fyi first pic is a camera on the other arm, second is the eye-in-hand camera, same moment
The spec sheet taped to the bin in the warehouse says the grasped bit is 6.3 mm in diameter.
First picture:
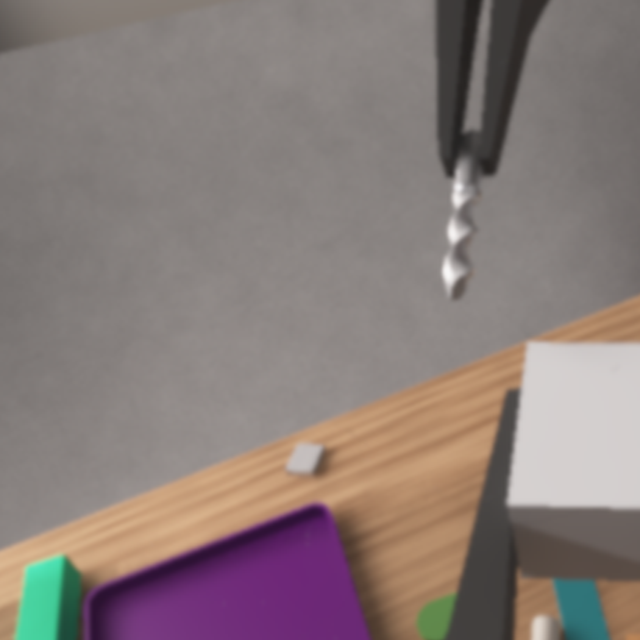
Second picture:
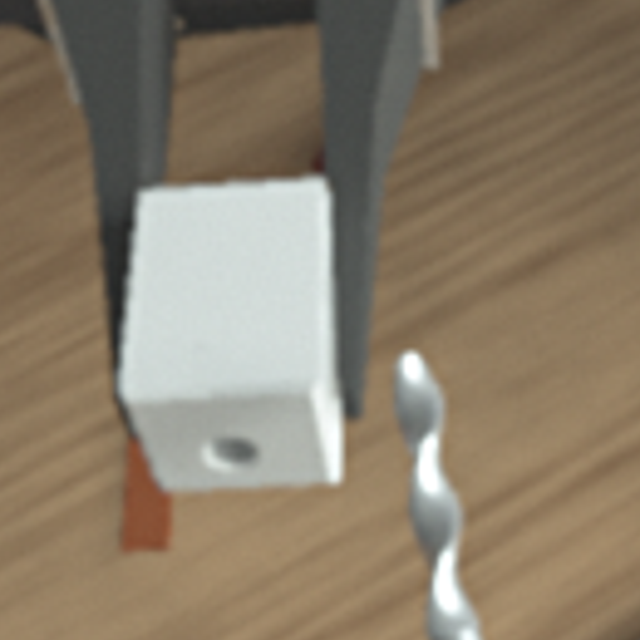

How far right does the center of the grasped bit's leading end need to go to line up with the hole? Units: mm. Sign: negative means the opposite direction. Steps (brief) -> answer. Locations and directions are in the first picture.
Leading end at (458, 288), hole at (603, 389)
Gap along the axis ≈ 4.8 mm
Pushed straight in, it lands at (454, 304)
Its miss has a component of 157.4 px left
Scale that way ≈ 5.0 px/mm
Offset = 157.4 / 5.0 = 31.5 mm
Answer: +31.5
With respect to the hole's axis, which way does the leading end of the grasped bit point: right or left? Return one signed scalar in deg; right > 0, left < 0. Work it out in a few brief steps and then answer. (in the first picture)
Leading end at (458, 288)
50 mm back along its center line: (469, 172)
If it were straight, that would be at (489, 151)
The difference has a component of 18.7 px left
At about 4.15 px/mm, that's 18.7 / 4.15 = 4.5 mm
Its tail end leans asin(4.5 / 50) = 5° that way, so its leading end points right
Answer: +5
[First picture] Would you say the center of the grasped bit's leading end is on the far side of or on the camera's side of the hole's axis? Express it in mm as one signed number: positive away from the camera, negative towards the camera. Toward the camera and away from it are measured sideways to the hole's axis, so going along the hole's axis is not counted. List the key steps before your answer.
The first picture: leading end at (458, 288), hole at (603, 389)
The second picture: leading end at (413, 366), hole at (232, 454)
Let g be the gap along the axis, d the offset away from the first picture's camera, and s the offset to the right in the first picture
s ≈ -31.5 mm
In the first picture it looks 18.9 mm out along the axis: 0.75 g - 0.66 d - 0.09 s = 18.9
In the second picture it looks -12.8 mm out along the axis: 0.82 g + 0.53 d + 0.21 s = -12.8
Solving: g = 4.7 mm, d = -19.0 mm
Answer: -19.0
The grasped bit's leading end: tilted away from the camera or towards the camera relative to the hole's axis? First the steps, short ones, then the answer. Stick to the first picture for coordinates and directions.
Leading end at (458, 288)
50 mm back along its center line: (469, 172)
If it were straight, that would be at (489, 151)
The difference has a component of 21.8 px away from the camera
At about 3.6 px/mm, that's 21.8 / 3.6 = 6.1 mm
Its tail end leans asin(6.1 / 50) = 7° that way, so its leading end points towards the camera
Answer: towards
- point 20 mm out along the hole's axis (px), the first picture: (605, 323)
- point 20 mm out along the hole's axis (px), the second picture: (225, 571)
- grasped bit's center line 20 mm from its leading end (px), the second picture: (433, 504)
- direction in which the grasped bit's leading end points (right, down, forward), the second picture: [-0.12, -0.92, 0.37]
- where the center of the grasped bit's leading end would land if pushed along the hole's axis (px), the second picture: (412, 337)
